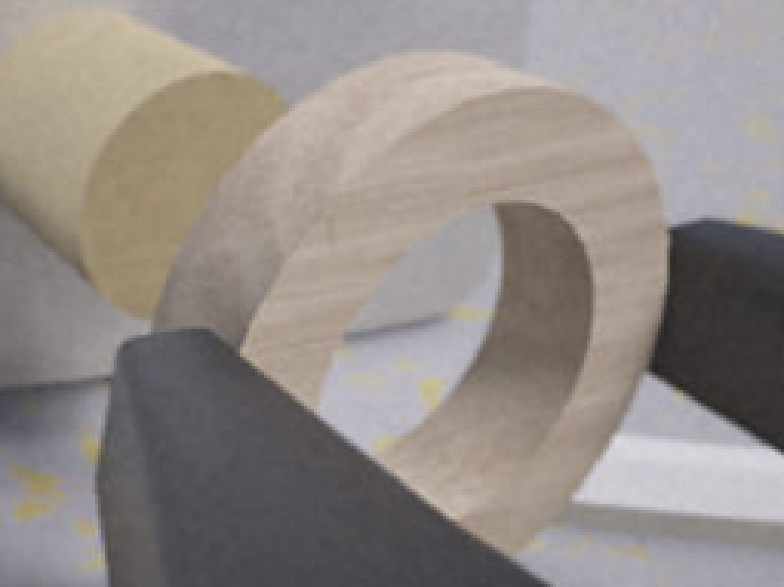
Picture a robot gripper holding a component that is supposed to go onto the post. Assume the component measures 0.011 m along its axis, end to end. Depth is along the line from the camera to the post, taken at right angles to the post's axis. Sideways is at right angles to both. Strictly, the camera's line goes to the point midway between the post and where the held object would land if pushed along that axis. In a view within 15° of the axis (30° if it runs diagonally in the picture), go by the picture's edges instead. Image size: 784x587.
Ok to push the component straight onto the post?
Yes. It's lined up and straight, so push it straight on.
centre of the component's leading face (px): (375, 315)
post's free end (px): (198, 200)
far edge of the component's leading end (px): (511, 406)
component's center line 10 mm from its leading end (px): (459, 371)
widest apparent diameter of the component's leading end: 549 px
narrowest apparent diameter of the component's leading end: 368 px
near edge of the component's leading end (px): (204, 200)
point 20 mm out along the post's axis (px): (324, 284)
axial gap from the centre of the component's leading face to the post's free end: 2.68 cm
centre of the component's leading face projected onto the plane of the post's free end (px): (198, 197)
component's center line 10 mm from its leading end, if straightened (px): (459, 370)
